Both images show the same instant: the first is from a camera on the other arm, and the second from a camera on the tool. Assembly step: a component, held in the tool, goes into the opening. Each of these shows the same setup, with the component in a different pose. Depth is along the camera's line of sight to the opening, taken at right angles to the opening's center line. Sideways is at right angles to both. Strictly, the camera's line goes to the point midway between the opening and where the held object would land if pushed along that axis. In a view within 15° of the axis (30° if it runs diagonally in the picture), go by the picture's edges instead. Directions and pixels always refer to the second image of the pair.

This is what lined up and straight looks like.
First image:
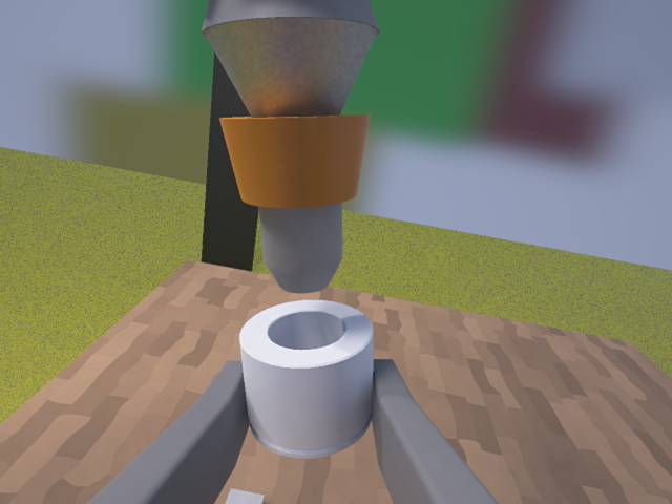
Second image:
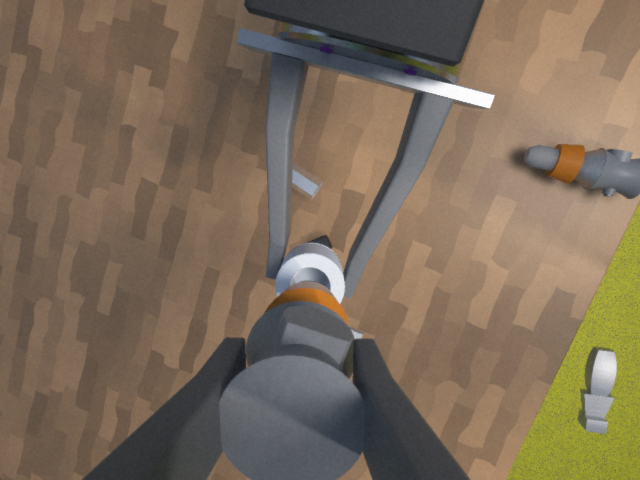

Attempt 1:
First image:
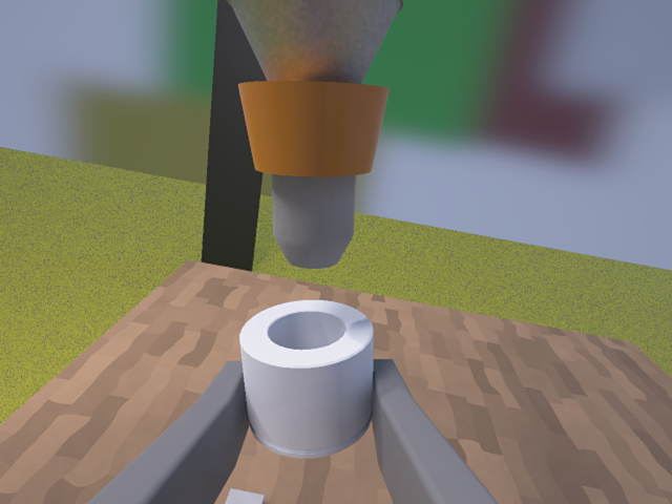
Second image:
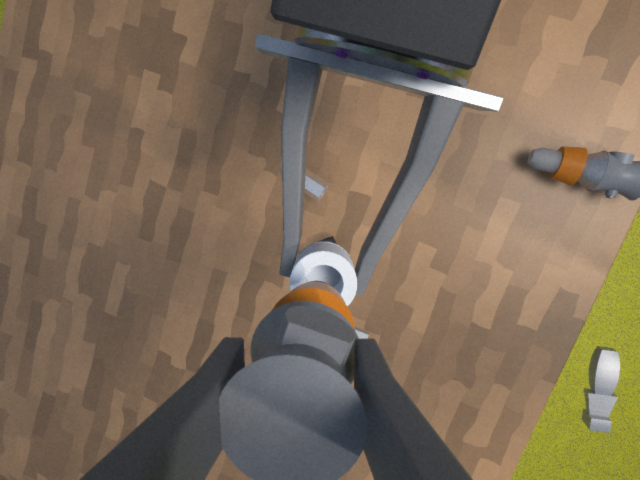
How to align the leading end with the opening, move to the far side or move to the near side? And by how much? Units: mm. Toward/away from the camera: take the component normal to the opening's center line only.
Near side, 0.1 mm
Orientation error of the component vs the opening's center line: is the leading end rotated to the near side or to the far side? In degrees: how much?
Near side, 0.6 degrees
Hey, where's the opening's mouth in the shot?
[323, 284]
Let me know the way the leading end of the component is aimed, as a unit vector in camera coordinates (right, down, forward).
[0.07, -0.20, 0.98]

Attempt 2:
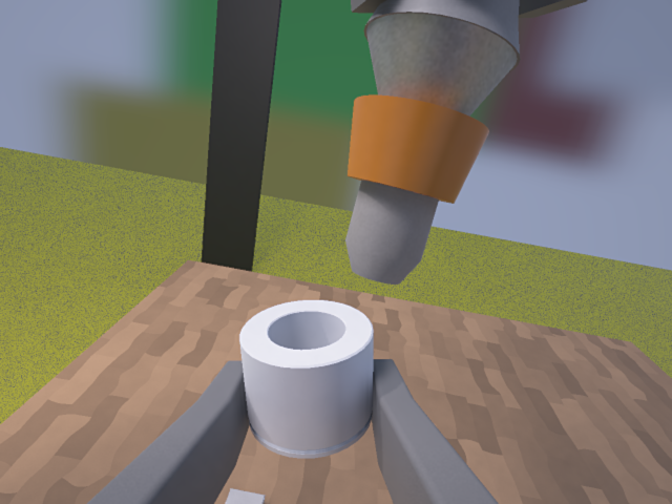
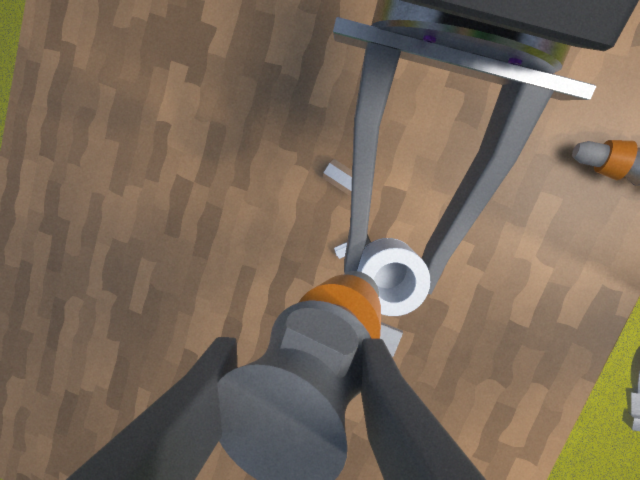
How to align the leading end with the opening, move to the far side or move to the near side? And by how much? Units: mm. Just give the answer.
Far side, 9.1 mm
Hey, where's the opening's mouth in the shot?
[394, 282]
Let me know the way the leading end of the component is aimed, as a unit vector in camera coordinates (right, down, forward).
[0.32, -0.28, 0.91]

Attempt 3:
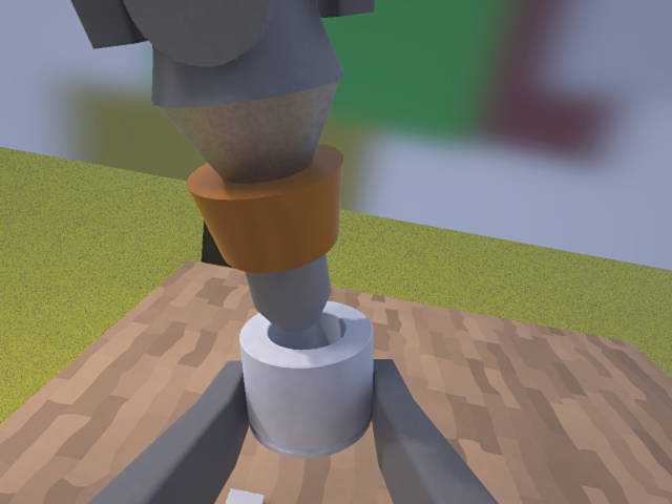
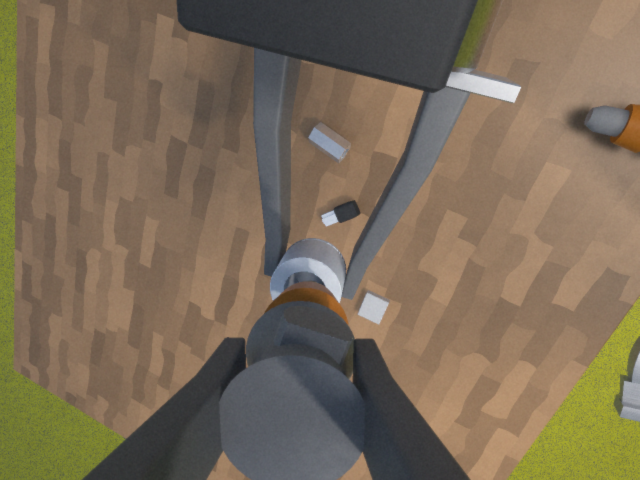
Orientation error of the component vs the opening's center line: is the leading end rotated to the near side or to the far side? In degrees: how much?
Far side, 11.6 degrees
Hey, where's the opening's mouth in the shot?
[305, 291]
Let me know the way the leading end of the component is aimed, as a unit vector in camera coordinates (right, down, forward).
[0.02, -0.20, 0.98]
